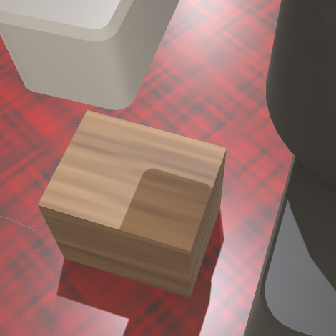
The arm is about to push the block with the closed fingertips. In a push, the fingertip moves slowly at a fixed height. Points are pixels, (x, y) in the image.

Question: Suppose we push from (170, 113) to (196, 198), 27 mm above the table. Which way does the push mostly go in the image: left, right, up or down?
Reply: down

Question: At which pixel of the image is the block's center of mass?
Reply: (140, 206)

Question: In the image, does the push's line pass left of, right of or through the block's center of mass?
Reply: Right of it

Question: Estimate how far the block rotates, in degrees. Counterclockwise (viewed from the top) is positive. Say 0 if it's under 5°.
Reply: -36
